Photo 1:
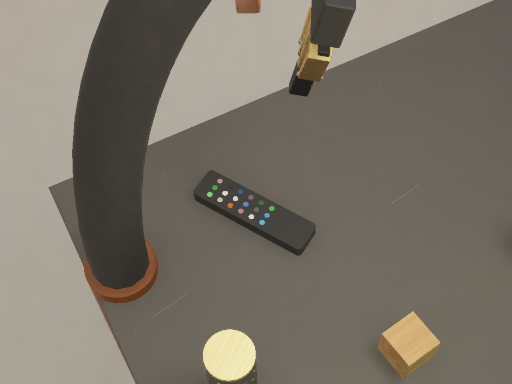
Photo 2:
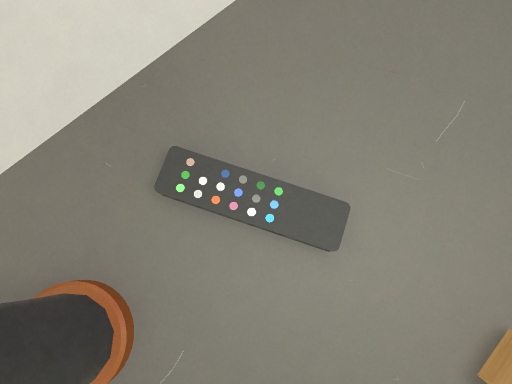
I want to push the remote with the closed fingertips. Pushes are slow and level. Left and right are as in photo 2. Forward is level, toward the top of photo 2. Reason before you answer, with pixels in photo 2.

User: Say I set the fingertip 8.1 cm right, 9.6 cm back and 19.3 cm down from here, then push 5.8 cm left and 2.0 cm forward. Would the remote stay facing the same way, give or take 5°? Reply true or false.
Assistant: Center of mass: (251, 198)
Path: (399, 247) to (329, 224)
The line of the push goes through the center of mass.
That leaves almost no lever to turn it.
Answer: true
